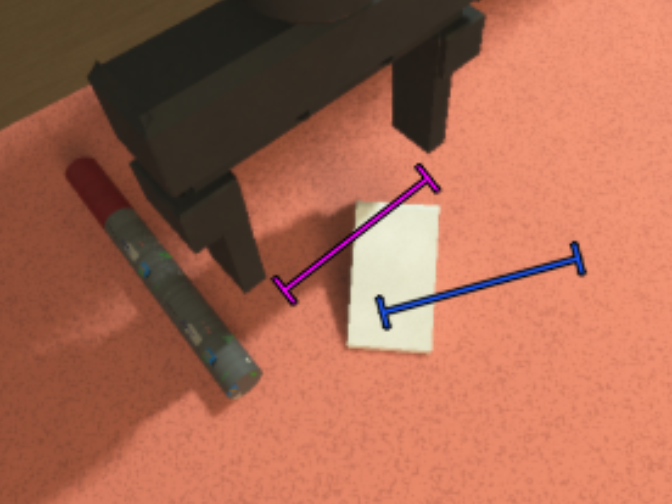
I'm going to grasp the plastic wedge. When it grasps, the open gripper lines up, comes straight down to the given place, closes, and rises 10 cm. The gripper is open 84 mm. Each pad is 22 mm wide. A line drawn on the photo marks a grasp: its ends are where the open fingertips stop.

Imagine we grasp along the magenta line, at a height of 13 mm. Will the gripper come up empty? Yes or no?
Yes
